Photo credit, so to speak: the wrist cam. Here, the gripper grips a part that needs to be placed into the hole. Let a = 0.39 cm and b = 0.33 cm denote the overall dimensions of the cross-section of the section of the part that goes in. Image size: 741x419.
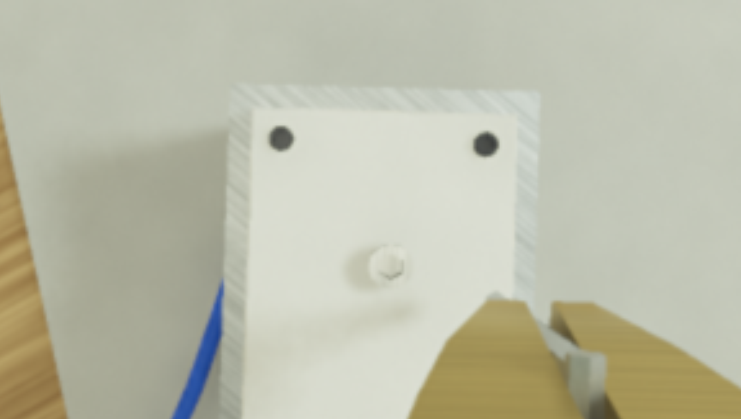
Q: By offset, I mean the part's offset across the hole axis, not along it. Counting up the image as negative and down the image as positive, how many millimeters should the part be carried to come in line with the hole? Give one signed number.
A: -5.0 mm
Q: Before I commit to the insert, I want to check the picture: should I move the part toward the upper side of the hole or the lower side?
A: Move it toward the upper side in the picture.
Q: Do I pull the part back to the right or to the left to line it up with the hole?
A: left
